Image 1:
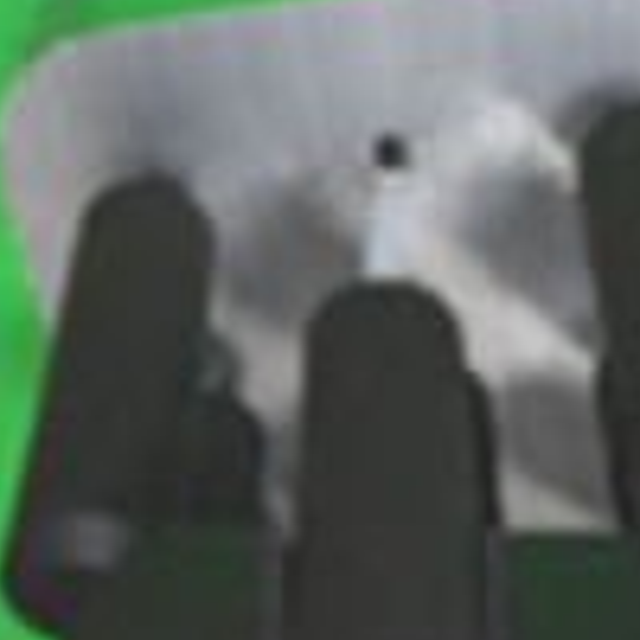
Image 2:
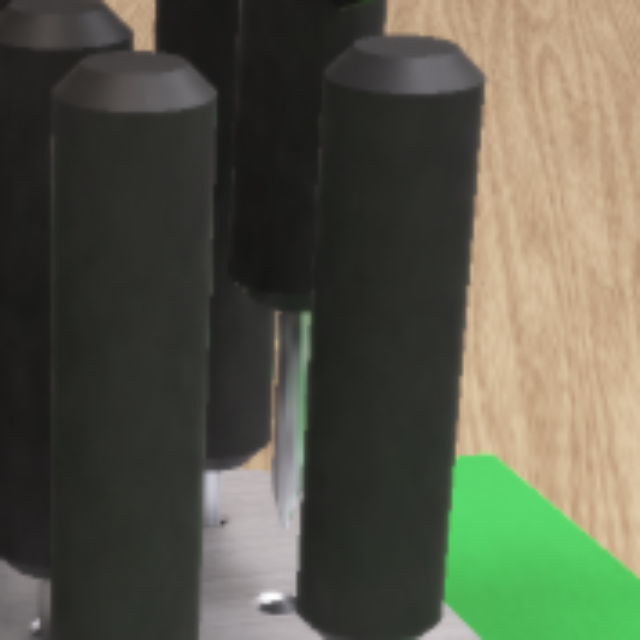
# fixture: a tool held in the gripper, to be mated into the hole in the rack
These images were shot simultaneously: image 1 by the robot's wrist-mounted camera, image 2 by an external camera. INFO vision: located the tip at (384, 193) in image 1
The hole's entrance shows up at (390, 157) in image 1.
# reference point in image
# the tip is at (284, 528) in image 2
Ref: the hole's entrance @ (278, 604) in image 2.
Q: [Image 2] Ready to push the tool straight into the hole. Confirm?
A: Not yet. Shift the tool 0.1 cm toward the viewer. Then slide it straight in.
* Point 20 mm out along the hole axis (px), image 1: (395, 288)
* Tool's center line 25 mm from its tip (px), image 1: (384, 374)
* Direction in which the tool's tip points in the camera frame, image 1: [0.00, -0.66, 0.76]
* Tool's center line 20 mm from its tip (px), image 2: (297, 296)
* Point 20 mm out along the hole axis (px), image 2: (289, 378)
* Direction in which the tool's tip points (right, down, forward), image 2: [0.00, 0.89, 0.45]
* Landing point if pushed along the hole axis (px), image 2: (281, 600)
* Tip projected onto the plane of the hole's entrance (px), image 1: (382, 152)
